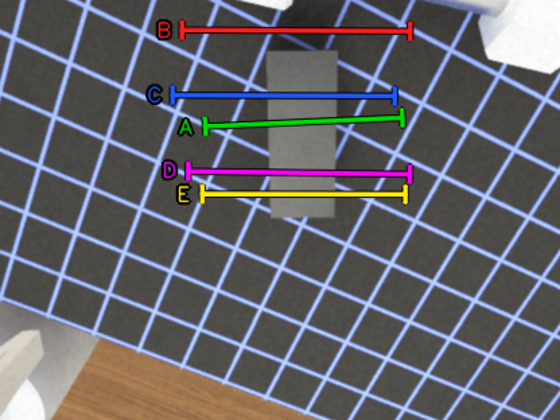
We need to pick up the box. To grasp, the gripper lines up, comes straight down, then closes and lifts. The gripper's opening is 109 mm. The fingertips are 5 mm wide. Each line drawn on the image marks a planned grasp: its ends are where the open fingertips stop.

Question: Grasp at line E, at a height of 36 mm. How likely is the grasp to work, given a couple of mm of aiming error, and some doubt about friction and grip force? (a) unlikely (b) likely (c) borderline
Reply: b
